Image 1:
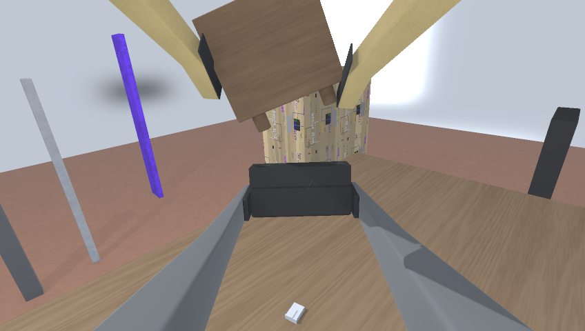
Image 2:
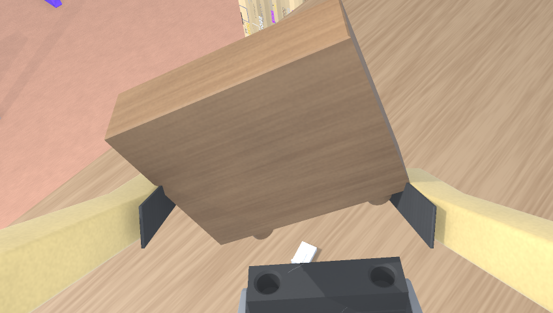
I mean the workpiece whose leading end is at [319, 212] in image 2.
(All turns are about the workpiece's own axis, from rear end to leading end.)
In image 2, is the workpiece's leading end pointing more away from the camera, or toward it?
Away

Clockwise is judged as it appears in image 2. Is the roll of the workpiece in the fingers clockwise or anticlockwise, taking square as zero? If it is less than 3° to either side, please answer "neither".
neither
